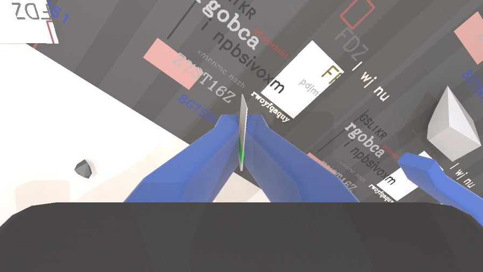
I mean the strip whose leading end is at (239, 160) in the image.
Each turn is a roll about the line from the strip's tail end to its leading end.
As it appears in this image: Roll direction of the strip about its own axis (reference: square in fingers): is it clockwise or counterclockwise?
counterclockwise
